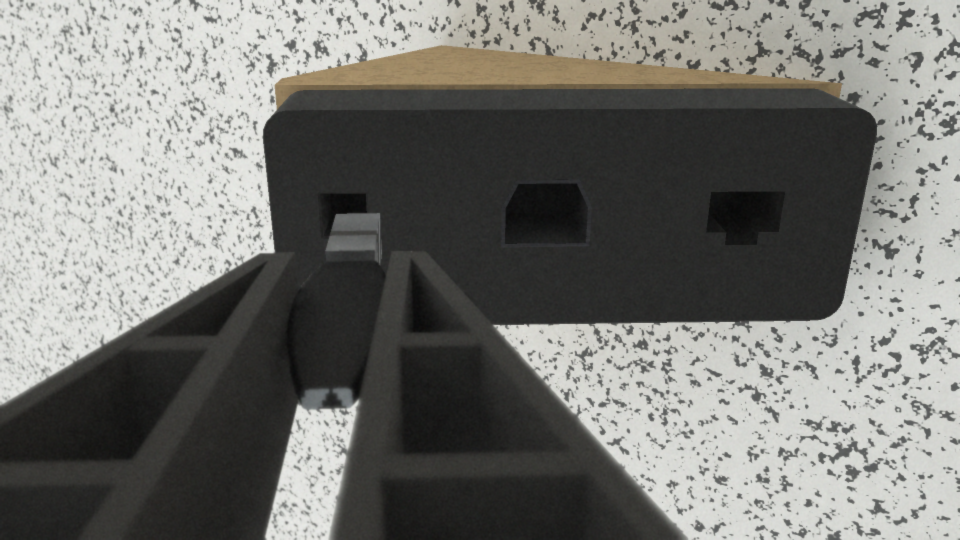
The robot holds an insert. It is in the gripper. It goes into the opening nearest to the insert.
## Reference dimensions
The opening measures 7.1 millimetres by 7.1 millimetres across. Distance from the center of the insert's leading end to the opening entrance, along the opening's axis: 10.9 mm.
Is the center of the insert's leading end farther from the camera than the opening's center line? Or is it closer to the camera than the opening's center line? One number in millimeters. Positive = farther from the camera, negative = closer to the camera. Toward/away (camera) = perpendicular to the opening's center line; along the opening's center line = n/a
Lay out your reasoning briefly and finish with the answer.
Tip at (359, 233), opening at (344, 215)
Gap along the axis ≈ 10.9 mm
Pushed straight in, it lands at (366, 208)
Its miss has a component of 13.8 px closer to the camera
Scale that way ≈ 6.01 px/mm
Offset = 13.8 / 6.01 = 2.3 mm
Final answer: -2.3
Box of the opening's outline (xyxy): [319, 194, 367, 236]
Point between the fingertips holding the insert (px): (347, 313)
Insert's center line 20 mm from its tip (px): (347, 294)
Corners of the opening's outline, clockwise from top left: (319, 194), (365, 194), (367, 236), (323, 236)
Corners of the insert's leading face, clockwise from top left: (336, 213), (380, 212), (382, 252), (339, 253)
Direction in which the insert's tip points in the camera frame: [-0.06, -0.41, 0.91]
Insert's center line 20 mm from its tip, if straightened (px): (343, 291)
